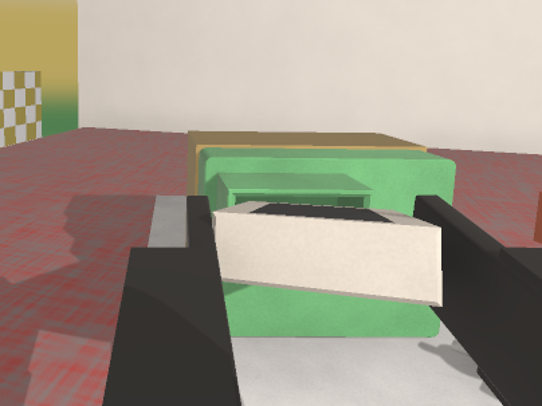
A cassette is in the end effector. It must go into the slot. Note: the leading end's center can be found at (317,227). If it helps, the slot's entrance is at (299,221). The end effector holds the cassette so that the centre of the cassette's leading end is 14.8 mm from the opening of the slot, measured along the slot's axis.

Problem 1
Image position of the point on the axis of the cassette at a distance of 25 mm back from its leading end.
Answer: (317,235)

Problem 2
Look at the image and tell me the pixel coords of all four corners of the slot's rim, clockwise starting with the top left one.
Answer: (236,197), (366,198), (362,244), (234,243)

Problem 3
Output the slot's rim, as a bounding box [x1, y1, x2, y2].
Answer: [234, 197, 366, 244]

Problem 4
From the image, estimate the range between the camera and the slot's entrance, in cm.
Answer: 17.9 cm

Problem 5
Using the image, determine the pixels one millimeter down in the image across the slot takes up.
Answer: 2.7

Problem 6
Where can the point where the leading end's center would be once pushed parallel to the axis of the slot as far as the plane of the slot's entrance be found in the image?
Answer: (302,213)

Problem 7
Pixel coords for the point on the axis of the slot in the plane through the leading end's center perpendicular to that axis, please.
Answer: (314,235)

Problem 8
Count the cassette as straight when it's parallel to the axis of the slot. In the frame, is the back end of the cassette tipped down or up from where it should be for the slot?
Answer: up

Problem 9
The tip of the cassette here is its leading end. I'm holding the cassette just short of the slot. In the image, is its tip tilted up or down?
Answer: Down

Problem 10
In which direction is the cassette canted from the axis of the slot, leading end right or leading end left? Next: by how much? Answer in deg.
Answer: 19° right

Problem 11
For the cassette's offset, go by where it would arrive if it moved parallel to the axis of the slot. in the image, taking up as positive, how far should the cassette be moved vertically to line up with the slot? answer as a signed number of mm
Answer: -3 mm

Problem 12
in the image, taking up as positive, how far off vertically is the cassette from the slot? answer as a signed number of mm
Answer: +3 mm

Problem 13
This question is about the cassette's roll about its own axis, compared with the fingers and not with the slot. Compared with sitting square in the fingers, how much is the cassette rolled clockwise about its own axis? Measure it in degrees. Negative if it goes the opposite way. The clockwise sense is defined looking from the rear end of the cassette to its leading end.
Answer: 3
